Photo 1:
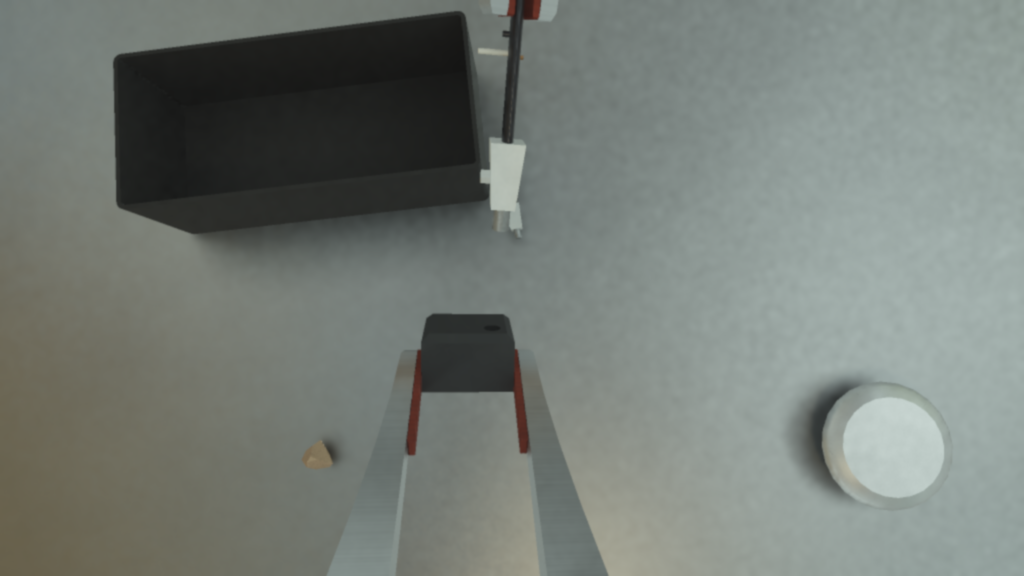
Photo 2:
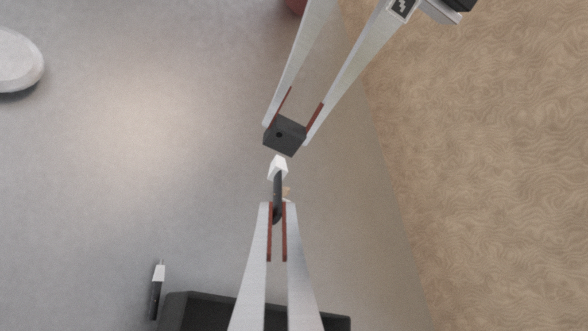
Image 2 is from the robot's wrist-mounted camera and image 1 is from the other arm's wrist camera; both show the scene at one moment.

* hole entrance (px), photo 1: (492, 328)
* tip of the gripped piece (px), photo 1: (500, 229)
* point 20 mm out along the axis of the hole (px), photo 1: (493, 256)
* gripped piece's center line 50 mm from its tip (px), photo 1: (517, 11)
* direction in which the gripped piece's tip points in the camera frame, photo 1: [-0.08, 0.92, 0.38]
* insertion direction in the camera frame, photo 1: [-0.03, 0.96, 0.27]
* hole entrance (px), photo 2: (279, 134)
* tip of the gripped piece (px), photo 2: (277, 155)
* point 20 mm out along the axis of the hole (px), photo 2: (278, 152)
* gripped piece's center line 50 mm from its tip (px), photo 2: (277, 207)
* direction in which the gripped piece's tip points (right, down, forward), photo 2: [-0.03, -0.54, 0.84]
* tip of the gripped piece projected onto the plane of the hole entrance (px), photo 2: (278, 131)
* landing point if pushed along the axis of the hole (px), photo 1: (498, 331)
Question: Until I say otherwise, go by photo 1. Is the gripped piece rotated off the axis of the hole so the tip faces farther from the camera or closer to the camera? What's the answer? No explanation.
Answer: farther
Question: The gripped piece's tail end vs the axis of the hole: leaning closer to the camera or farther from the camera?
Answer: closer
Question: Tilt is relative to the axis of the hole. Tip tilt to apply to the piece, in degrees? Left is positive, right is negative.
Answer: -3.0°
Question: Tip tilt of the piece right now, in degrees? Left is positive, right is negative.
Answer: +3.0°
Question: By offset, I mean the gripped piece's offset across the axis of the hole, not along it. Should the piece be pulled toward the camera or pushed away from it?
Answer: pushed
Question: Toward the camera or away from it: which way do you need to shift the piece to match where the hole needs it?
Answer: Away
